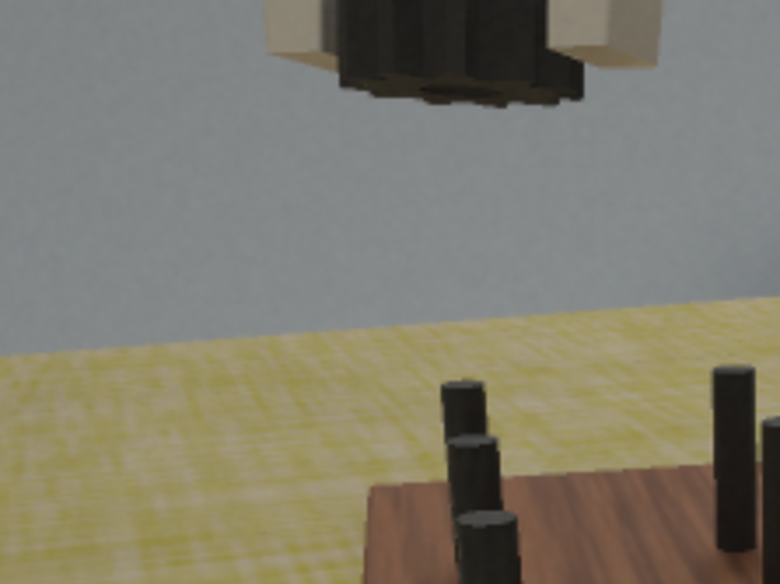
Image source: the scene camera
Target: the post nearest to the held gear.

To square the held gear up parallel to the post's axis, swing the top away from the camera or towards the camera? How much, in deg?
8 degrees towards
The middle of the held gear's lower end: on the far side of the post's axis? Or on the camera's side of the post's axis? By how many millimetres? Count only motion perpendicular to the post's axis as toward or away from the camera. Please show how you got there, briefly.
Leading end at x=461, y=91, post at x=486, y=517
Gap along the axis ≈ 44.8 mm
Pushed straight on, it lands at x=493, y=512
Its miss has a component of 4.4 px away from the camera
Scale that way ≈ 2.13 px/mm
Offset = 4.4 / 2.13 = 2.1 mm
=> 2.1 mm to the far side
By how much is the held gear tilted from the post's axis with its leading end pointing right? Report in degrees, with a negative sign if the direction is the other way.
-5
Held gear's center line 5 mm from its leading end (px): x=461, y=40
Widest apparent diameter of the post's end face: 61 px
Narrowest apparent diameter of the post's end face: 15 px
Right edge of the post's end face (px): x=517, y=515
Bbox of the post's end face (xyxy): [455, 510, 517, 525]
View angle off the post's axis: 76 degrees
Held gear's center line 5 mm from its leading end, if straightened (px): x=457, y=39
